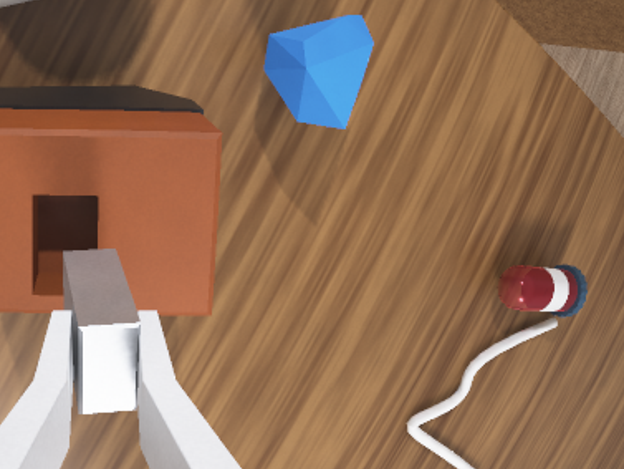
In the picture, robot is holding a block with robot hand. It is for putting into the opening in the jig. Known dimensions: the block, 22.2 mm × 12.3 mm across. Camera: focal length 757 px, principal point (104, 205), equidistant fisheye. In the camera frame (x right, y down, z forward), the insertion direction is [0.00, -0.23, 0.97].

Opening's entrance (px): (64, 246)
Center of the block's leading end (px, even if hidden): (88, 289)
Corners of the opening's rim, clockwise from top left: (31, 194), (98, 196), (96, 296), (32, 295)
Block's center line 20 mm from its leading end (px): (100, 336)
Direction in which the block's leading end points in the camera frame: [-0.14, -0.41, 0.90]
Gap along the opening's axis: 12.6 mm
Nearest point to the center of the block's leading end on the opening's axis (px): (62, 262)
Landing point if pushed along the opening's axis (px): (89, 272)
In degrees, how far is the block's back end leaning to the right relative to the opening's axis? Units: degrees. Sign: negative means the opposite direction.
9
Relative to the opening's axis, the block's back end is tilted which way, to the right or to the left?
Right
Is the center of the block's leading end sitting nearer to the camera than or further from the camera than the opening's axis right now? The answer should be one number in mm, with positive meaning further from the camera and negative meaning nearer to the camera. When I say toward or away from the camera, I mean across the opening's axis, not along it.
6.2
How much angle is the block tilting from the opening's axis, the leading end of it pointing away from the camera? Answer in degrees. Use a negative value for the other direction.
-10
